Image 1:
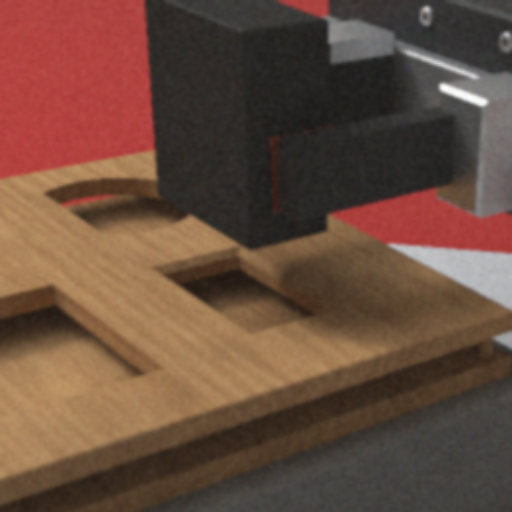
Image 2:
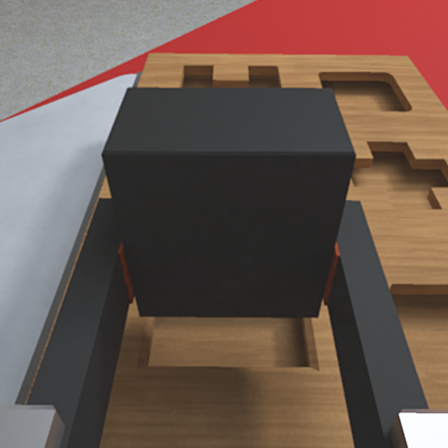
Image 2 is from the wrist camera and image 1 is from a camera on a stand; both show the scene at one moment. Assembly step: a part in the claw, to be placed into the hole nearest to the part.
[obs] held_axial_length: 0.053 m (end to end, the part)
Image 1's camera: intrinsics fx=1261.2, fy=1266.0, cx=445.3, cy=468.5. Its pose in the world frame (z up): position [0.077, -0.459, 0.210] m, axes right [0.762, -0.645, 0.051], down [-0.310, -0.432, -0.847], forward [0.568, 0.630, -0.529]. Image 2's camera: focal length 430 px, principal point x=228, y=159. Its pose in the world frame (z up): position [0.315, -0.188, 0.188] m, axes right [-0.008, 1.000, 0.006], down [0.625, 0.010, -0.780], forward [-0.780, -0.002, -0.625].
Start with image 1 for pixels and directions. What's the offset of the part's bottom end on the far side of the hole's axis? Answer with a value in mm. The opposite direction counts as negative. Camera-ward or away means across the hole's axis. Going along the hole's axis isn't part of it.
-0.2

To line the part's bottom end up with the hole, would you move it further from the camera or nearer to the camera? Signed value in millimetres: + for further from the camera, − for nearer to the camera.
0.2

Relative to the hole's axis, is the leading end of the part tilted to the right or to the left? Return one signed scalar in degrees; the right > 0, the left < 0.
0

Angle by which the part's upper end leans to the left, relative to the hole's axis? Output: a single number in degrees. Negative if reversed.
0

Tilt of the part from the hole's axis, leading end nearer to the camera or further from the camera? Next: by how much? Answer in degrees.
0°
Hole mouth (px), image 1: x=245, y=286
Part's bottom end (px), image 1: x=240, y=214
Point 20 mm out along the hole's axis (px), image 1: x=242, y=215
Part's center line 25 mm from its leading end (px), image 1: x=237, y=119
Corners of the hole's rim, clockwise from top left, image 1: x=160, y=268, x=238, y=248, x=333, y=305, x=252, y=329
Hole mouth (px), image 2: x=228, y=321
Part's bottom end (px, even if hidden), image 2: x=229, y=279
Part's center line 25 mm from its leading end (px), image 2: x=229, y=214
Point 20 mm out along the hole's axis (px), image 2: x=228, y=281
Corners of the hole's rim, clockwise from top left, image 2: x=157, y=285, x=300, y=286, x=311, y=364, x=144, y=362
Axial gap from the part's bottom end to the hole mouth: 20.4 mm
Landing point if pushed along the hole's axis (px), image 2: x=228, y=320
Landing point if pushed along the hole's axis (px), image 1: x=243, y=286

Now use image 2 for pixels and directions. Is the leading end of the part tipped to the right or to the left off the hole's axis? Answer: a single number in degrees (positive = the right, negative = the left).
0

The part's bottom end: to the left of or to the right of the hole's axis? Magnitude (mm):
Right, 0.1 mm
